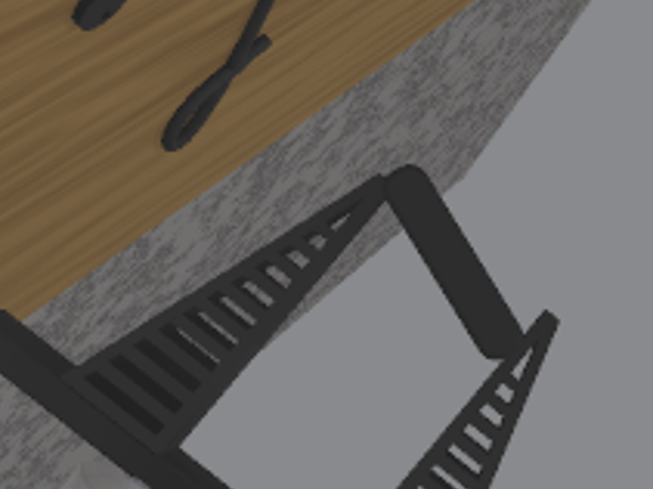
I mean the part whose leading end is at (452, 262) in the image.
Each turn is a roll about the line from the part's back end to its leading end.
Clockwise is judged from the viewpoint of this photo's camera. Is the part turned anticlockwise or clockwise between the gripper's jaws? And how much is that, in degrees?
19.1° clockwise
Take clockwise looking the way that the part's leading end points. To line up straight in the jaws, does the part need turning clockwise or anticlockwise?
Clockwise
